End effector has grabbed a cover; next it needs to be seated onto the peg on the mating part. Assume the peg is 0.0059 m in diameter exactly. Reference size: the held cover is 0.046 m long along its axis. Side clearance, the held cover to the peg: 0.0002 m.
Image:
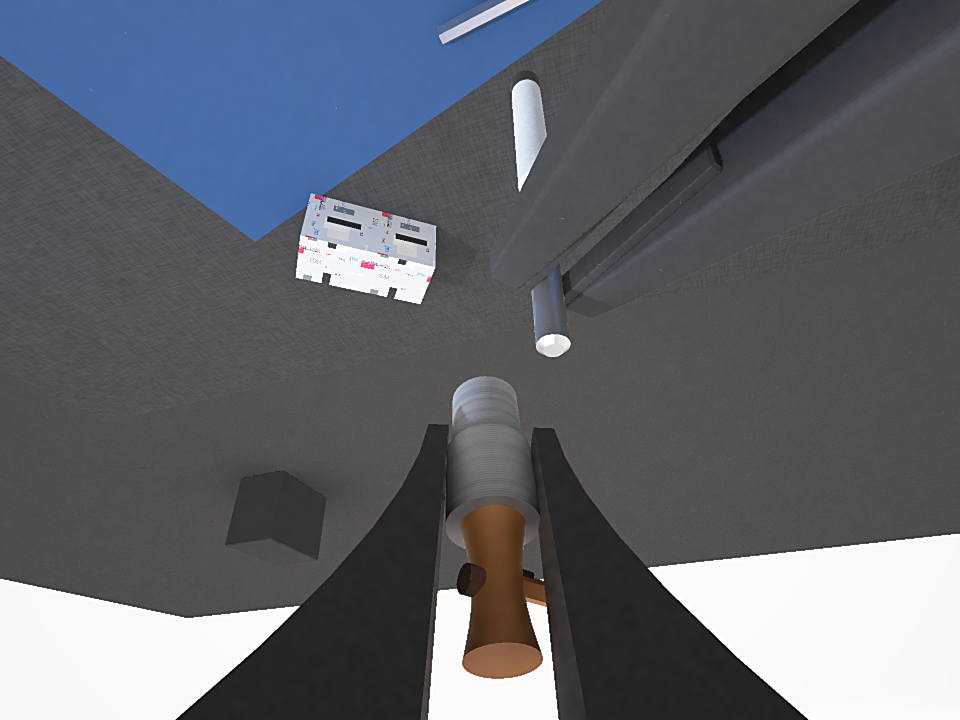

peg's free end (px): [553, 350]
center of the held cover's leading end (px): [484, 400]
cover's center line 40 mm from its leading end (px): [499, 611]
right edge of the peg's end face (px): [564, 349]
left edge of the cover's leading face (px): [452, 402]
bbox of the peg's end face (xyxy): [542, 343, 564, 356]
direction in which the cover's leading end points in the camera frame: [-0.04, -0.61, 0.79]
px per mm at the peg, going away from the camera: 3.6
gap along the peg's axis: 0.0016 m
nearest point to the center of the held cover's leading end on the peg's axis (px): [554, 358]
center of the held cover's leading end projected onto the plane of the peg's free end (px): [484, 392]
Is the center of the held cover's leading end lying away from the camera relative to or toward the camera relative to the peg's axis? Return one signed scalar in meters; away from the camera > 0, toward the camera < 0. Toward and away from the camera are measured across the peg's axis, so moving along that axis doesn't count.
0.0119
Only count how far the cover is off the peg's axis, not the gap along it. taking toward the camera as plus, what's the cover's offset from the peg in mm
-11.9 mm
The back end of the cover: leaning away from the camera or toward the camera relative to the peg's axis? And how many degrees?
toward, 15°
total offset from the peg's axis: 0.0174 m
